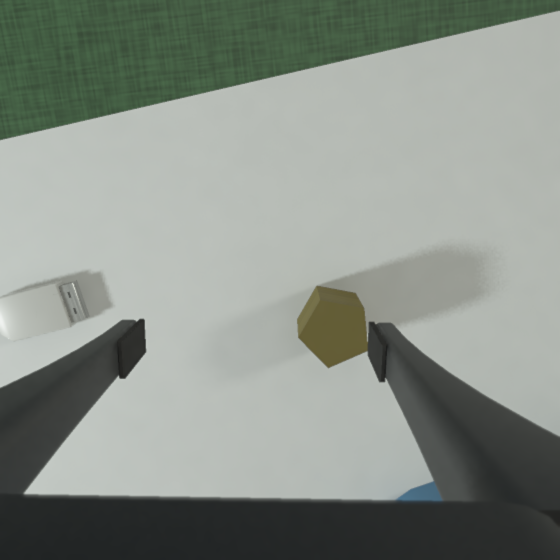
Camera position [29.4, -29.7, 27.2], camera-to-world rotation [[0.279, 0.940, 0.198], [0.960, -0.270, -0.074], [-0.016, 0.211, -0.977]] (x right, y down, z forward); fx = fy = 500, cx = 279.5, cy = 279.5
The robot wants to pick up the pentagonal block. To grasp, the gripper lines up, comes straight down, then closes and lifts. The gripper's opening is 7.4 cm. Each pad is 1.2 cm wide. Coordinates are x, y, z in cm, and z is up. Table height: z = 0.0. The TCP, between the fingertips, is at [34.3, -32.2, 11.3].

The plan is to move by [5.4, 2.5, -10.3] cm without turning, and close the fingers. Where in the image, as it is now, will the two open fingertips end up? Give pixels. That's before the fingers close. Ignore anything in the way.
[272, 353] and [406, 355]

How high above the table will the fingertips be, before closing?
1.0 cm

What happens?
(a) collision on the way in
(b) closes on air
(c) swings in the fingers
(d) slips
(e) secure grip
d

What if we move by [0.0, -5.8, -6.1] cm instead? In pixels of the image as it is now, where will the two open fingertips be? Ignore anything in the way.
[65, 325] and [224, 327]

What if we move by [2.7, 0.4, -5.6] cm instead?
[207, 349] and [371, 351]
